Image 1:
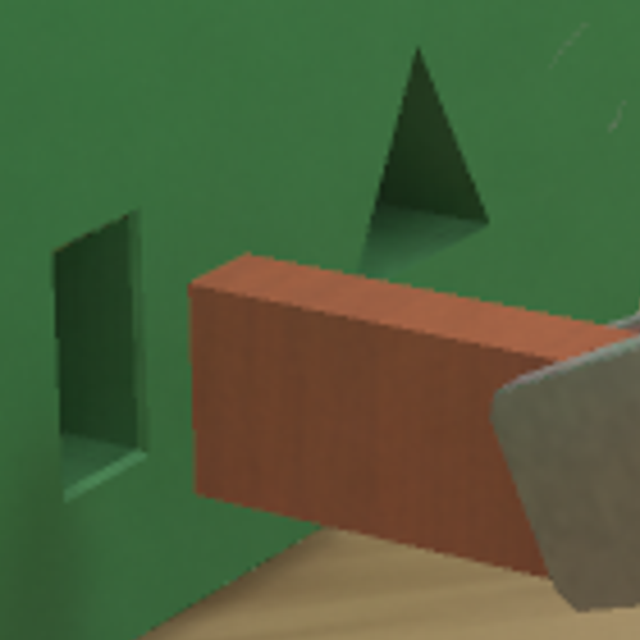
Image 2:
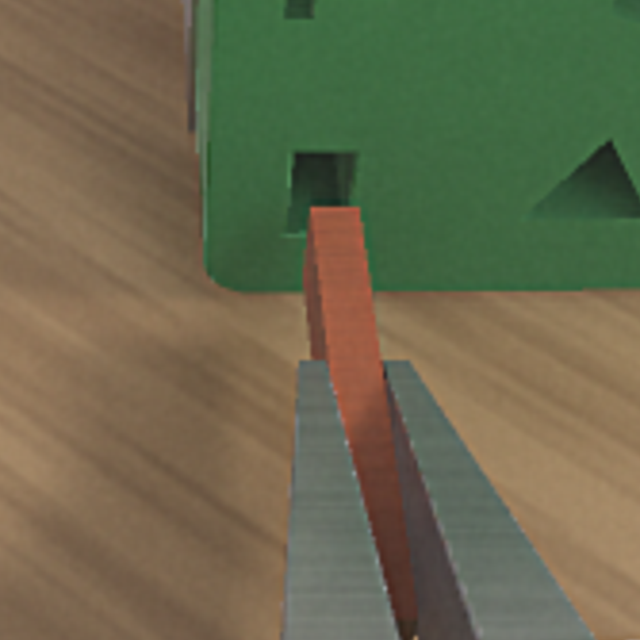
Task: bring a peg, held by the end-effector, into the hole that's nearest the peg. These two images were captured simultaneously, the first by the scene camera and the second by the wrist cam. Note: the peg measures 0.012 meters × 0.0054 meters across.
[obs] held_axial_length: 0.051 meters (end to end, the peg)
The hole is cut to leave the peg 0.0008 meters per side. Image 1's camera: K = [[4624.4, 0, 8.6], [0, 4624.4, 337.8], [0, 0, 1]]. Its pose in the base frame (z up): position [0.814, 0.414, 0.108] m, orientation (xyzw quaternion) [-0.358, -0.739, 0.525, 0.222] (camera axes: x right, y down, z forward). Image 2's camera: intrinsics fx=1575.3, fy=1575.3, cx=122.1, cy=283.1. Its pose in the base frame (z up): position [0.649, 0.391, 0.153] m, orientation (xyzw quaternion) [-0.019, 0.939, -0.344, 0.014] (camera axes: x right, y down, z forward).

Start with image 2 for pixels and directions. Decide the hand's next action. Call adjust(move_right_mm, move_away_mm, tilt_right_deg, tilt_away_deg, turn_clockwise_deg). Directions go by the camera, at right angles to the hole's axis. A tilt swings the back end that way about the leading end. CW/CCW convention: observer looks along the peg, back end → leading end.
adjust(-0.5, 0.1, -1, 0, 0)

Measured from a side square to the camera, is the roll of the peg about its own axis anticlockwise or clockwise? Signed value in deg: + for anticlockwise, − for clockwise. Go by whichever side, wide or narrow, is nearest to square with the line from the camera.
-10
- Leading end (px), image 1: x=220, y=374
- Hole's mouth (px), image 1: x=101, y=355
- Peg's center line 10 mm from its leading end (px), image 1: x=378, y=409
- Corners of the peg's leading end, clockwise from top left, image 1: x=188, y=283, x=245, y=253, x=251, y=462, x=195, y=494
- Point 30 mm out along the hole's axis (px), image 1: x=579, y=462
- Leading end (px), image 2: x=329, y=243
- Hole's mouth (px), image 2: x=320, y=196
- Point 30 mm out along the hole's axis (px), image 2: x=343, y=404
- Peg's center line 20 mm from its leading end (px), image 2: x=348, y=384
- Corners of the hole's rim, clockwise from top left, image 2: x=293, y=154, x=356, y=154, x=344, y=235, x=286, y=235
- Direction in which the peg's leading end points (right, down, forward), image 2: [-0.01, -0.76, 0.65]
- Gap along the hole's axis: 7.6 mm
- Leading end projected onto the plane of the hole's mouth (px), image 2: x=324, y=194
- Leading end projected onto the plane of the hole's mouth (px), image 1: x=106, y=349
